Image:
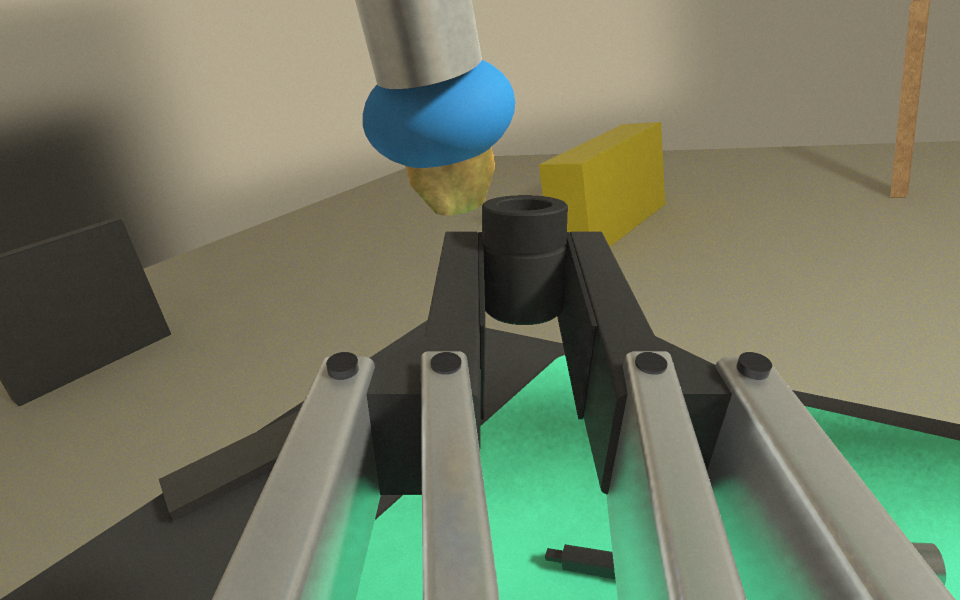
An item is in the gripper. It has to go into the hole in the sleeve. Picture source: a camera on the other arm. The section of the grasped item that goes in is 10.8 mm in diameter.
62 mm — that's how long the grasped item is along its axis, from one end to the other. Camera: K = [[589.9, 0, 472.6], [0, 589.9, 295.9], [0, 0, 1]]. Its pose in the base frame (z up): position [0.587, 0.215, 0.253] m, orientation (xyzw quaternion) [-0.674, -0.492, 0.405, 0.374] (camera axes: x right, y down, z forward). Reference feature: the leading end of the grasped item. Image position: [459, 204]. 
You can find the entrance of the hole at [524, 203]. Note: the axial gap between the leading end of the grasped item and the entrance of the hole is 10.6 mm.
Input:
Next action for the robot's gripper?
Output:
Tilt the item's back end 10° right and 8° farther from the camera, pivoting on its leading end. Shift the item 0.0103 m right and 0.0467 m farther from the camera. Then slide it straight in.

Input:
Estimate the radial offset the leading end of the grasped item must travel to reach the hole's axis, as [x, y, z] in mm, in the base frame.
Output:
[-43.1, 20.5, -3.4]

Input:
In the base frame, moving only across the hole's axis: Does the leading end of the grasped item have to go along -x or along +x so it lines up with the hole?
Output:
-x
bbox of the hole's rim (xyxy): [497, 198, 551, 210]
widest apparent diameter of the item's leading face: 53 px
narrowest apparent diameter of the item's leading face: 18 px
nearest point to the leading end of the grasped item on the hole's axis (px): [525, 151]
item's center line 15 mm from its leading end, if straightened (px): [455, 79]
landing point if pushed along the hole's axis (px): [461, 282]
